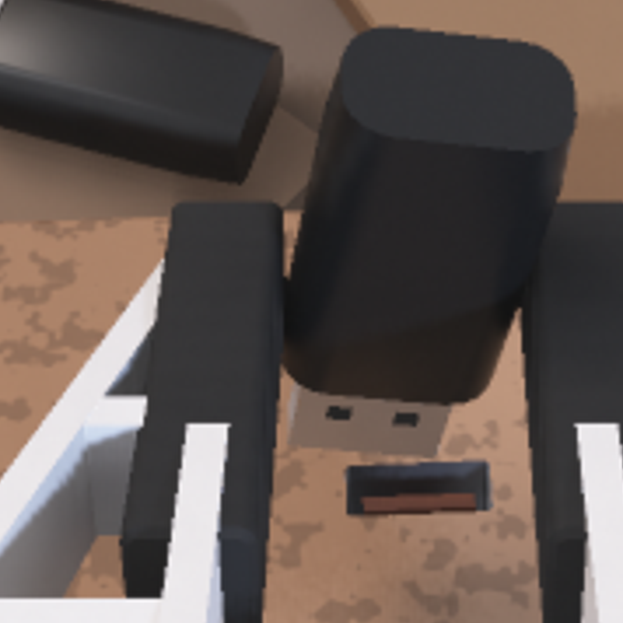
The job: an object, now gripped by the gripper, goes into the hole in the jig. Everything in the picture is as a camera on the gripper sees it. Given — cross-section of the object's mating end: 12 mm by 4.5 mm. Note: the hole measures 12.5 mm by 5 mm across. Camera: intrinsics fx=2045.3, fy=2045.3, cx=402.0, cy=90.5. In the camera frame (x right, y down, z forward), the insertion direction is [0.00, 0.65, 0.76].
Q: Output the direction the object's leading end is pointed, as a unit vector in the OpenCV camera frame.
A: [-0.16, 0.65, 0.74]
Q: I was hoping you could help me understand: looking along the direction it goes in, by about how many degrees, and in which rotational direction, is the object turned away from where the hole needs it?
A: 3° clockwise
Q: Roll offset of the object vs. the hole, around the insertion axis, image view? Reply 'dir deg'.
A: cw 3
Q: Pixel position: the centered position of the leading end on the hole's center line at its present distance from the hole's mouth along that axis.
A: x=419, y=410
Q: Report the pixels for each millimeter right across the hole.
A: 11.7
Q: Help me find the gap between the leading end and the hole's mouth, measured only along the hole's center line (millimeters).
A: 12
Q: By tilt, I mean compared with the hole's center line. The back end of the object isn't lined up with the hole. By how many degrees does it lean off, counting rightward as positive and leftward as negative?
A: +9°
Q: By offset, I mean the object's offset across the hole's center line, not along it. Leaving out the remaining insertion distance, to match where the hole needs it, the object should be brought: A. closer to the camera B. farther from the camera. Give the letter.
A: B
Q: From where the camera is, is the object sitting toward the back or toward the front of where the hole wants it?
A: front
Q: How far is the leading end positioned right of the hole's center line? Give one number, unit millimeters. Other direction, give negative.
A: -5
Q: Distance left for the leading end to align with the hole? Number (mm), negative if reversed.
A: -5
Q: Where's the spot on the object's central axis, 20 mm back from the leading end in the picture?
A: x=402, y=286
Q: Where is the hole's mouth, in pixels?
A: x=418, y=488
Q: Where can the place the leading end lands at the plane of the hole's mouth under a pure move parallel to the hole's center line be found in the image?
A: x=364, y=507
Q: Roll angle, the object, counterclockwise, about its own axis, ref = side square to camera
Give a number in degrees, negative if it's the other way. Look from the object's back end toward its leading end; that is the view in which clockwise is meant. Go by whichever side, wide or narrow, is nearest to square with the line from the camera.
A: 13
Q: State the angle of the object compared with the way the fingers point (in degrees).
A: 74
